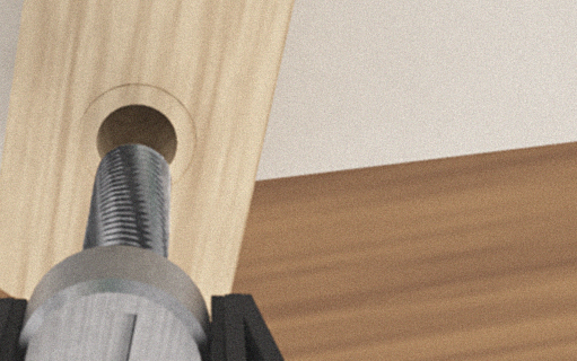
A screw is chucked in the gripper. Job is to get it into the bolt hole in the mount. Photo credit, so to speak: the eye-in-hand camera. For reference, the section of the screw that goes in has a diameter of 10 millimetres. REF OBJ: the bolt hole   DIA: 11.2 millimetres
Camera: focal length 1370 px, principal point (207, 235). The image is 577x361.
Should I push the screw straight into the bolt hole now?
Yes. It's lined up and straight, so guide it straight in.

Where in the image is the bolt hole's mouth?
(137, 142)

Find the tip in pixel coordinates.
(133, 177)

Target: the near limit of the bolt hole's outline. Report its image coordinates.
(141, 104)

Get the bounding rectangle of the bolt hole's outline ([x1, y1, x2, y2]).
[96, 104, 177, 180]

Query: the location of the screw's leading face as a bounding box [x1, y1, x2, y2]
[96, 142, 170, 211]

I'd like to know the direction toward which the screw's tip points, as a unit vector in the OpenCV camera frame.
[-0.01, -0.41, 0.91]

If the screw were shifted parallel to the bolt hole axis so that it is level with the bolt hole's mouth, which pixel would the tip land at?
(137, 145)
